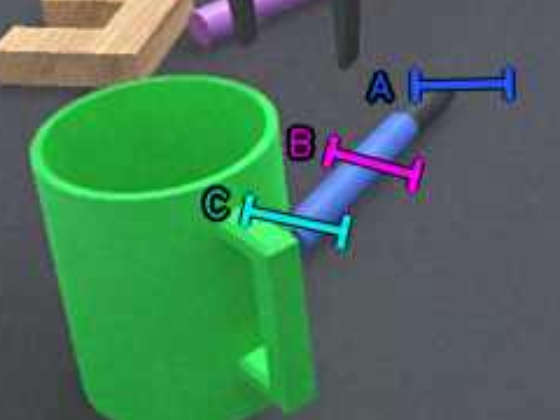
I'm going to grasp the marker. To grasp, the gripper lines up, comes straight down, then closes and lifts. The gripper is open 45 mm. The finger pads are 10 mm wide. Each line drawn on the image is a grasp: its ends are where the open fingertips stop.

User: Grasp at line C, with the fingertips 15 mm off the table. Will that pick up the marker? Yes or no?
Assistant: No
